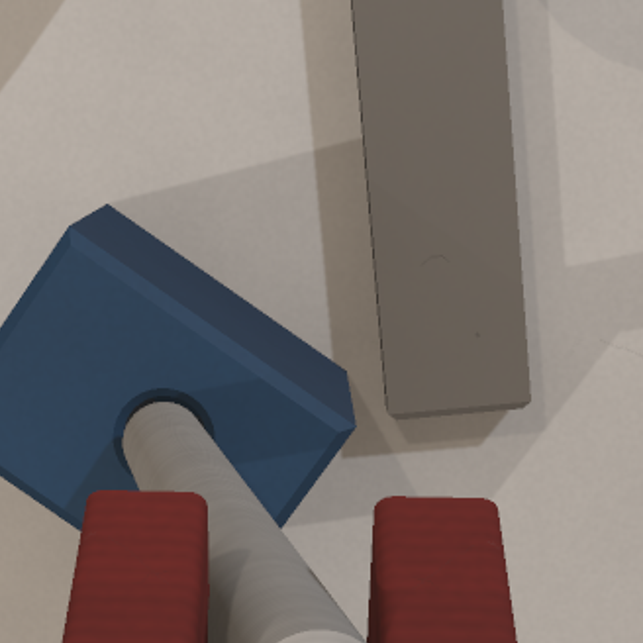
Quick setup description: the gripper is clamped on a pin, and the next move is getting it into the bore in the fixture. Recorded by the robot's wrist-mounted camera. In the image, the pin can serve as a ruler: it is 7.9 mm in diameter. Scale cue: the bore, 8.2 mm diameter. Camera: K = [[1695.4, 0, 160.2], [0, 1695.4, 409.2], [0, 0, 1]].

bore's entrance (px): [163, 438]
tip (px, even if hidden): [162, 440]
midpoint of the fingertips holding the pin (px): [288, 622]
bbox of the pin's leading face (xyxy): [129, 408, 195, 473]
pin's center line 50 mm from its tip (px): [236, 566]
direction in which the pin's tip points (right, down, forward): [-0.10, -0.15, 0.98]

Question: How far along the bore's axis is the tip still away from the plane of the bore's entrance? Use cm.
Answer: Hard to tell when looking along the axis: about 0 to 1.7 cm. A look from the side would settle it.
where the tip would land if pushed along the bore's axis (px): [163, 437]

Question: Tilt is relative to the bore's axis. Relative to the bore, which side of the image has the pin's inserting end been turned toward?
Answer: Left

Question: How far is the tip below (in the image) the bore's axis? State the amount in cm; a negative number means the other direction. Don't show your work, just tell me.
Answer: 0.0

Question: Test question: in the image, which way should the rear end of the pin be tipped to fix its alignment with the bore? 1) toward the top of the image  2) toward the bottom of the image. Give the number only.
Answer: 2

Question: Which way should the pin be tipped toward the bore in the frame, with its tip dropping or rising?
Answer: rising
